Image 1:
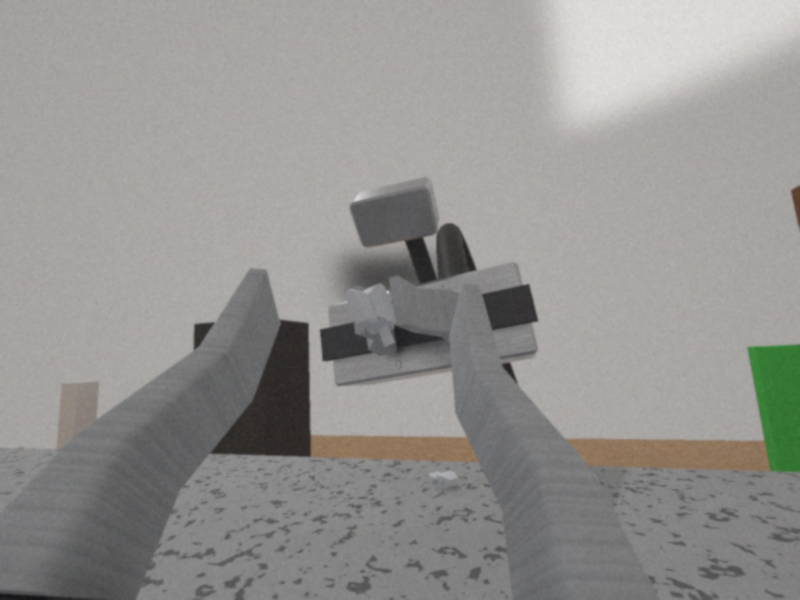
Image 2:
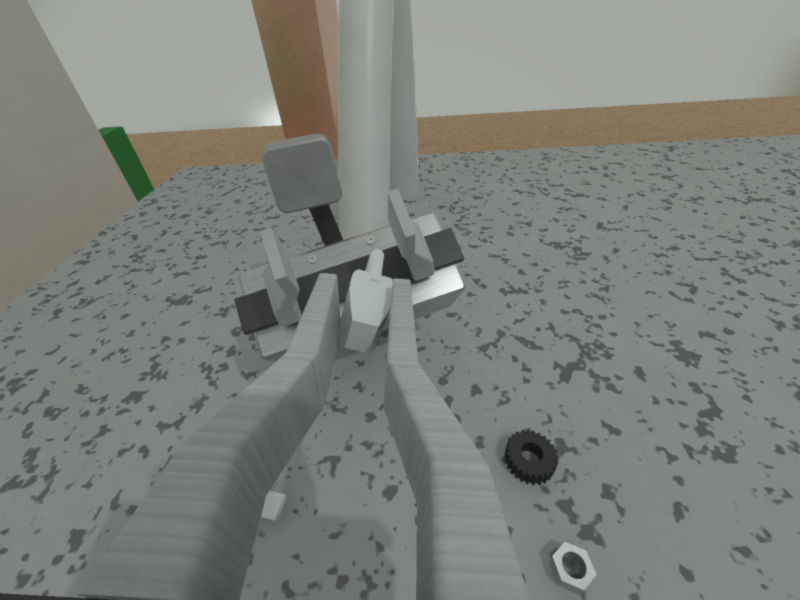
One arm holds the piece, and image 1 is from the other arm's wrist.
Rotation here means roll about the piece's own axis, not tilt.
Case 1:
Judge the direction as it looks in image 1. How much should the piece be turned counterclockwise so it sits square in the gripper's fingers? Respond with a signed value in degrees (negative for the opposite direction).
-13
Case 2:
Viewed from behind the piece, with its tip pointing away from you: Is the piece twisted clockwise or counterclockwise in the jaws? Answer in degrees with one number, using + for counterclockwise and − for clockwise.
-13
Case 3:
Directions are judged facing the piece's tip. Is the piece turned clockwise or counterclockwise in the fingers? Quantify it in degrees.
counterclockwise, 13 deg
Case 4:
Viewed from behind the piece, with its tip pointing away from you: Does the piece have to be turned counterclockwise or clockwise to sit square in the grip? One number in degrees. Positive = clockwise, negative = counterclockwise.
-13
